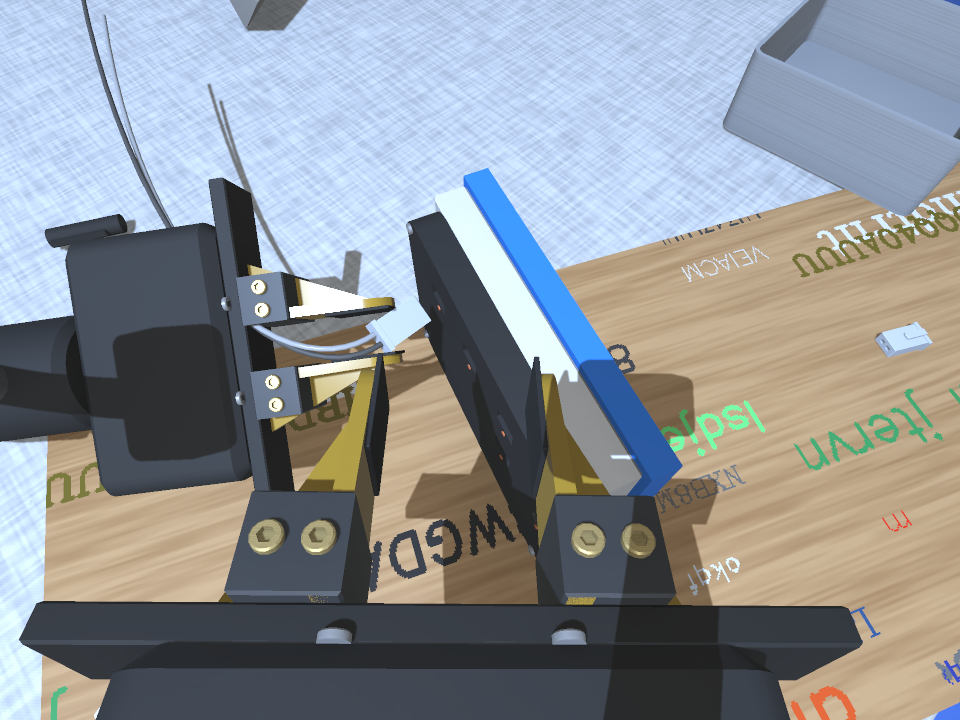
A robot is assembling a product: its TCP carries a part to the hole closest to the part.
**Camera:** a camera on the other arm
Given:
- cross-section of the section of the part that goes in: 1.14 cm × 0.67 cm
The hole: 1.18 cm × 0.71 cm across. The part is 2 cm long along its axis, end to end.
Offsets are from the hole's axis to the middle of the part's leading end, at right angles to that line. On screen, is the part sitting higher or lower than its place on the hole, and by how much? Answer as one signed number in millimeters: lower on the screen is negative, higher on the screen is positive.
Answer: -1.6 mm
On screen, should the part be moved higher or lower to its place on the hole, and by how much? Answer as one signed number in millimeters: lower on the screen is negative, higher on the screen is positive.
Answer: +1.6 mm
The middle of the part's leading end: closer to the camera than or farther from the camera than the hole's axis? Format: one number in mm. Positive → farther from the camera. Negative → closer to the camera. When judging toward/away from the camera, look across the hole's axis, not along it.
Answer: 2.4
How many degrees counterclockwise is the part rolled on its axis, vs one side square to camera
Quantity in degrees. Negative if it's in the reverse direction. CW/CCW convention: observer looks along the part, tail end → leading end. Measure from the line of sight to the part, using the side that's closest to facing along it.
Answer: 0
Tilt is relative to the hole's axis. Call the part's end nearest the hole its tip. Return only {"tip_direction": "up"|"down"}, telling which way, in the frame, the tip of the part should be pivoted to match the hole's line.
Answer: {"tip_direction": "down"}
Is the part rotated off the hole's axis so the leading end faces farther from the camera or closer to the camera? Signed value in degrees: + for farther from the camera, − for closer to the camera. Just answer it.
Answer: 17
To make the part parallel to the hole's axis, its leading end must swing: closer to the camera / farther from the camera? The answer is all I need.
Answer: closer
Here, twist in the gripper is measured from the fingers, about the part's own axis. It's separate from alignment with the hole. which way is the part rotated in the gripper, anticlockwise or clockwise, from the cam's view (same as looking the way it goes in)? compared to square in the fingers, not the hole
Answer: anticlockwise
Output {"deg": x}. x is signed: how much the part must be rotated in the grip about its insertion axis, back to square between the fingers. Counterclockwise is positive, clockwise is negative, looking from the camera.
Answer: {"deg": -8}
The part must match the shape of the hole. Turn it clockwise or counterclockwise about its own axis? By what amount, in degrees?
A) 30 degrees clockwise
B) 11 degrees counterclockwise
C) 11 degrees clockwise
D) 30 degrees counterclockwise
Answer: D
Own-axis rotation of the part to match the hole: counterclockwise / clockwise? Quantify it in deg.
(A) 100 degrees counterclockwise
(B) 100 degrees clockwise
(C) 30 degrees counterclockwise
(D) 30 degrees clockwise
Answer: C
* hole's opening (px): (438, 298)
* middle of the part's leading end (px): (420, 309)
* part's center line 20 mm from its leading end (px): (379, 338)
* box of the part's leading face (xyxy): [408, 295, 431, 323]
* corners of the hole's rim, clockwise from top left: (431, 281), (443, 304), (445, 315), (433, 292)
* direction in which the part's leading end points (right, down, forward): [0.70, -0.56, 0.44]
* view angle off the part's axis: 66 degrees
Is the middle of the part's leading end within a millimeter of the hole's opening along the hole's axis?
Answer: no
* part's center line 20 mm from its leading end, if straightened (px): (370, 328)
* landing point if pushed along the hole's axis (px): (438, 302)
